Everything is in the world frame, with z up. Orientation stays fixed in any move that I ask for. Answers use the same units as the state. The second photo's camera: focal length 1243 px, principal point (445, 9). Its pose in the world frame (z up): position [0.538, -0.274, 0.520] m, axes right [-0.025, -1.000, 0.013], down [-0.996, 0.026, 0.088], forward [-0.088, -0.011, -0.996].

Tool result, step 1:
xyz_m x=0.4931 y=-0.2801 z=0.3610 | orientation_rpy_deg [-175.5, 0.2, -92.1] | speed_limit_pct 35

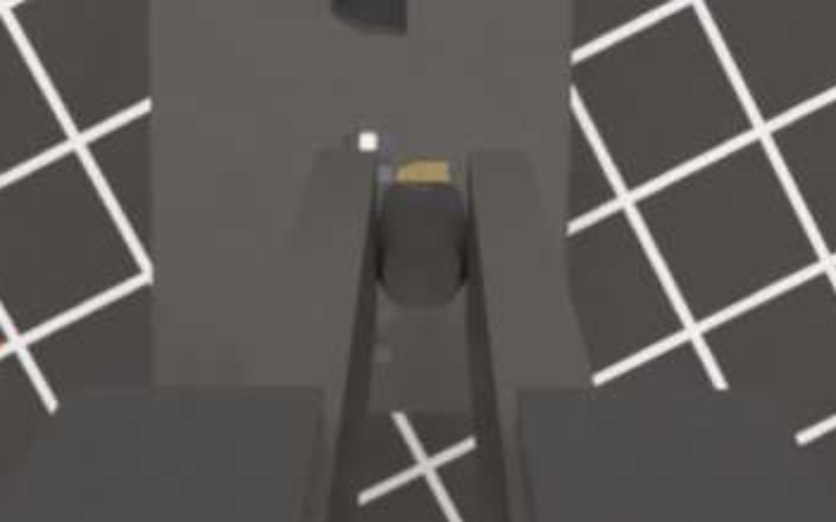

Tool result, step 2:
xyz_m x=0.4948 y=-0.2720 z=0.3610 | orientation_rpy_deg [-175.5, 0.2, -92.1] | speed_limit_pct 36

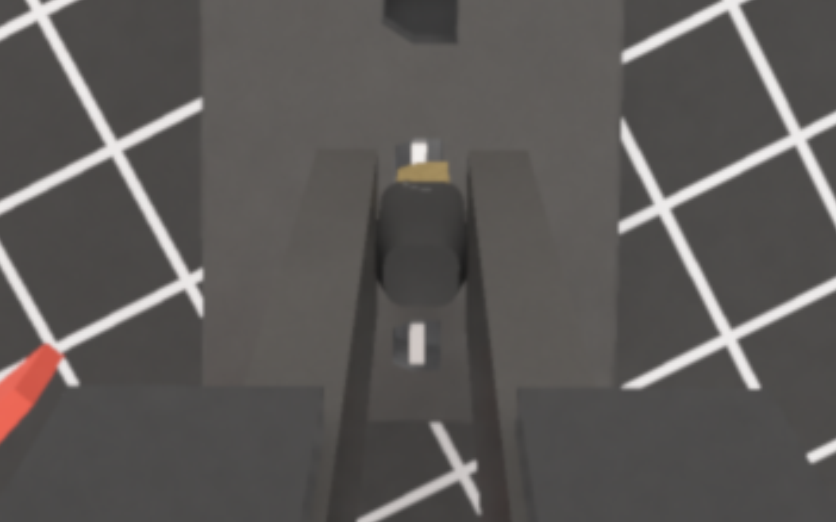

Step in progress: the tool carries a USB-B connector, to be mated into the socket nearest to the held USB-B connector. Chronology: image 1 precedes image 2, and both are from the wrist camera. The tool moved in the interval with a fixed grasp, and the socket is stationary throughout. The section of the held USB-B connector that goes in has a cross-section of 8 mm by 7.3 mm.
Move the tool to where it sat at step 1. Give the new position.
x=0.4931 y=-0.2801 z=0.3610
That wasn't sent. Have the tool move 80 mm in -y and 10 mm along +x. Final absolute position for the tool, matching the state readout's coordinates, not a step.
x=0.5048 y=-0.3520 z=0.3610
